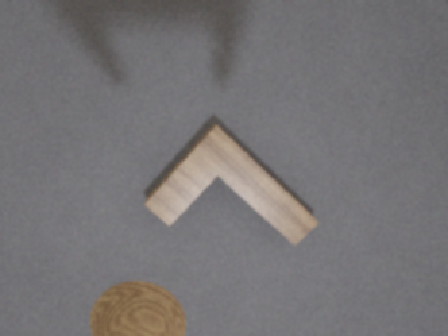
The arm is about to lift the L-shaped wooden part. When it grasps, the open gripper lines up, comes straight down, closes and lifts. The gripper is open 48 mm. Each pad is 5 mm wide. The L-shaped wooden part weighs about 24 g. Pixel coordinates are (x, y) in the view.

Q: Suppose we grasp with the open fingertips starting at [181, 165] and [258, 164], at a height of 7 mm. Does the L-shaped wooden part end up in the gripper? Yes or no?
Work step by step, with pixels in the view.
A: Way in: a finger hits the L-shaped wooden part at [180, 169].
Answer: No
